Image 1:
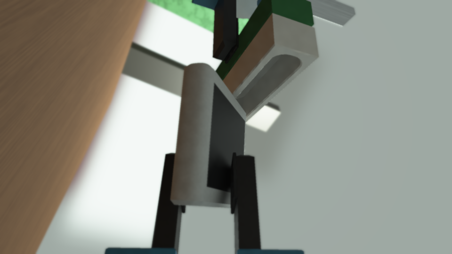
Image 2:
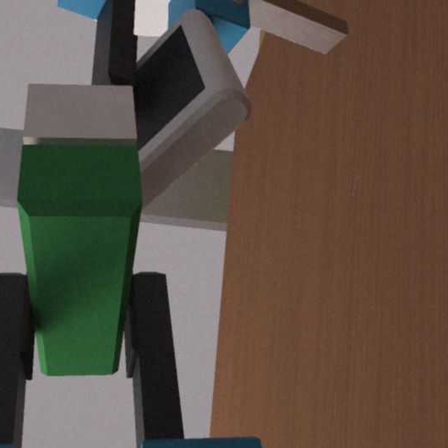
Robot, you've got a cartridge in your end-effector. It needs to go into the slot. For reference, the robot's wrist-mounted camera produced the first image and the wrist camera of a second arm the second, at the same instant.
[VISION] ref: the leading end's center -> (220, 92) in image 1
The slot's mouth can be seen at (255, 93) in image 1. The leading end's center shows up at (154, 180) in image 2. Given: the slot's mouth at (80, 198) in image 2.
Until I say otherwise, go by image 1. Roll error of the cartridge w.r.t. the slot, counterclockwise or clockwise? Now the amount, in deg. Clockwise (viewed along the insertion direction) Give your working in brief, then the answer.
Across its leading end, its midline runs from (211, 93) to (229, 92)
Matched to the slot, that would run from (211, 90) to (229, 94)
So it's rolled about 39° counterclockwise
Answer: 39 degrees counterclockwise

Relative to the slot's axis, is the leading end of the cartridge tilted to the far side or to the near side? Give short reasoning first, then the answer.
If it were straight, the cartridge would be seen about 59° from end-on
It's seen about 68° from end-on
Its tail end leans 68 - 59 = 9° to the far side, so its leading end points to the near side
Answer: Near side

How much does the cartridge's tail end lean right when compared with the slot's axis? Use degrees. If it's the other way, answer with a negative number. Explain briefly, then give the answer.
Leading end at (220, 92)
30 mm back along its center line: (215, 176)
If it were straight, that would be at (218, 173)
The difference has a component of 4.5 px left
At about 3.05 px/mm, that's 4.5 / 3.05 = 1.5 mm
Its tail end leans asin(1.5 / 30) = 3° that way, so its leading end points right
Answer: -3

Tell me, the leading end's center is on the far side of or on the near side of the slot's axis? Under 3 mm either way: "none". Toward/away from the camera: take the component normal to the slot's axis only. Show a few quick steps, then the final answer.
Image 1: leading end at (220, 92), slot at (255, 93)
Image 2: leading end at (154, 180), slot at (80, 198)
Let g be the gap along the axis, d the offset away from image 1's camera, and s the offset to the right in image 1
s ≈ -13.2 mm
In image 1 it looks -0.9 mm out along the axis: 0.86 g + 0.51 d + 0.03 s = -0.9
In image 2 it looks 3.8 mm out along the axis: 0.76 g - 0.59 d + 0.27 s = 3.8
Solving: g = 3.9 mm, d = -7.5 mm
Answer: Near side

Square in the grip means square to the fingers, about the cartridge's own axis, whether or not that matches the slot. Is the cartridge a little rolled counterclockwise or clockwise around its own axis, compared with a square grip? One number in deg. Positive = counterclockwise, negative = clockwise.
20
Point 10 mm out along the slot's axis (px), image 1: (256, 116)
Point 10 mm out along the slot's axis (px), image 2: (80, 162)
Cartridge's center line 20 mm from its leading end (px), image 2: (143, 127)
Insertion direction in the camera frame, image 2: [0.05, 0.79, -0.62]
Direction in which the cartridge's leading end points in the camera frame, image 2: [0.08, 0.67, -0.73]
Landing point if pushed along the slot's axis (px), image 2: (155, 194)
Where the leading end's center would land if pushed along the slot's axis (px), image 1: (220, 83)
